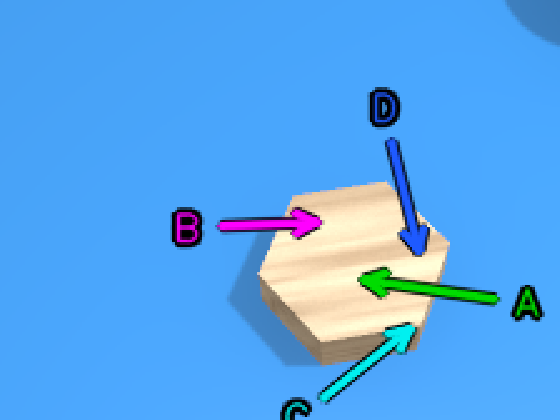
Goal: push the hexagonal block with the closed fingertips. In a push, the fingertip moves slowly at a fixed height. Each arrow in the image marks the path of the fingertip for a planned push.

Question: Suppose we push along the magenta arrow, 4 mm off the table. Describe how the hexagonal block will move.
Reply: It slides, and turns clockwise by about 15° (seen from above).
